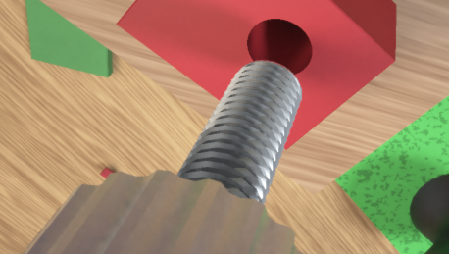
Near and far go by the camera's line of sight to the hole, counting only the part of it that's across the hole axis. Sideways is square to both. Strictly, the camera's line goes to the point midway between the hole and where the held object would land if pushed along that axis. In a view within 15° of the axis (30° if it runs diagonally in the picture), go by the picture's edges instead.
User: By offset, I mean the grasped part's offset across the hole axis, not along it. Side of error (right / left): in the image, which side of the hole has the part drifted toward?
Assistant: Right

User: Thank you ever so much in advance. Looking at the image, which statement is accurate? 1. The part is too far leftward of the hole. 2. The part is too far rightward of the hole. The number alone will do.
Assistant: 2

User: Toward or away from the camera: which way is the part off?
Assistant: Away from the camera

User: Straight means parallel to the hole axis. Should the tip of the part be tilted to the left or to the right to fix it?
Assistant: The tip should be tilted to the left.

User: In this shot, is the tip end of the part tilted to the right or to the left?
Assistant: It's tilted to the right.

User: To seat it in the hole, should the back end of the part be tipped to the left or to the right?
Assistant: right
